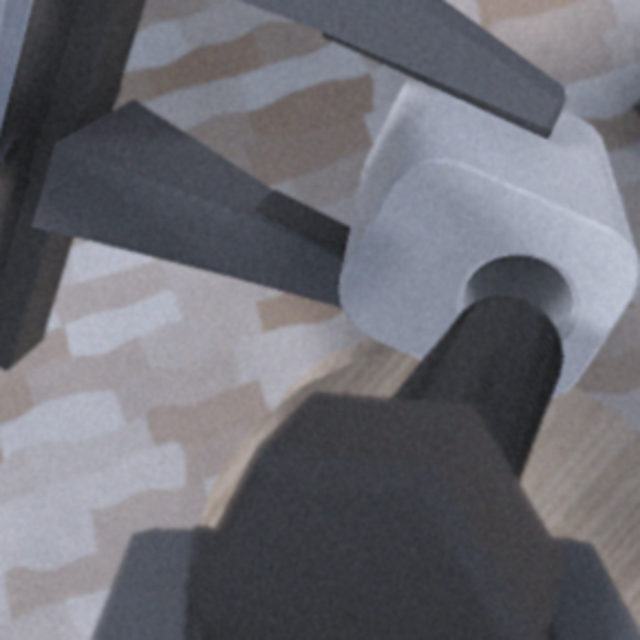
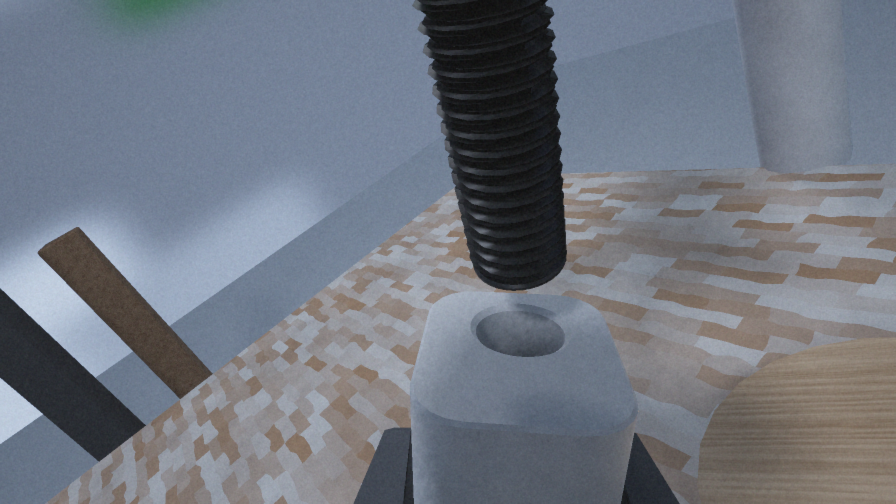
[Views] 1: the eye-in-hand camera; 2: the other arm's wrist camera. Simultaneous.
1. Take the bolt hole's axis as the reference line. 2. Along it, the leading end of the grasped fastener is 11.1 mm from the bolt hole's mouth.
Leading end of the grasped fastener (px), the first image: [507, 347]
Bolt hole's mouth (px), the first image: [517, 305]
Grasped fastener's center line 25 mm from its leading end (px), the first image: [456, 434]
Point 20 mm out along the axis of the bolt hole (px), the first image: [527, 416]
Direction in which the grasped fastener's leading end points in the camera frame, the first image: [0.38, -0.06, 0.92]
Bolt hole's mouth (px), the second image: [520, 327]
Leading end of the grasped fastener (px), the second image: [519, 259]
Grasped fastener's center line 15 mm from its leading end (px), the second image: [504, 153]
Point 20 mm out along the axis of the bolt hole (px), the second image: [530, 185]
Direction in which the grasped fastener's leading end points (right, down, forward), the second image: [0.20, 0.76, 0.63]
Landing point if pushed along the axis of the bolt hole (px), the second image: [514, 336]
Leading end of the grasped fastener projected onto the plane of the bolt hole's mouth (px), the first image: [503, 291]
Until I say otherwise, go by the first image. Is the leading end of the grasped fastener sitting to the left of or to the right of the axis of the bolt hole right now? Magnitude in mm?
1.5 mm left
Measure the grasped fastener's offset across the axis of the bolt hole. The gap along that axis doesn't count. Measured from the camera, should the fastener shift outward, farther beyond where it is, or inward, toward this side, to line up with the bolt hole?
Outward
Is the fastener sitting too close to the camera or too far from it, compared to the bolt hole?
Too close
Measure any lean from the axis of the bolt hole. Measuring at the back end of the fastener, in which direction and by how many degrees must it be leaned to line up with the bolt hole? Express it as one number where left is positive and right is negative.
-10°
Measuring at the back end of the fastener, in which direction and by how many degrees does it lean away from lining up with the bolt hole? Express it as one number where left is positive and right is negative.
+10°
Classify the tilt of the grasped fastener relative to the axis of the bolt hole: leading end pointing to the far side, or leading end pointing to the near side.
Far side
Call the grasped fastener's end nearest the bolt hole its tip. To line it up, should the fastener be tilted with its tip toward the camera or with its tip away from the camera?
Tilt it 18° with its tip toward the camera.
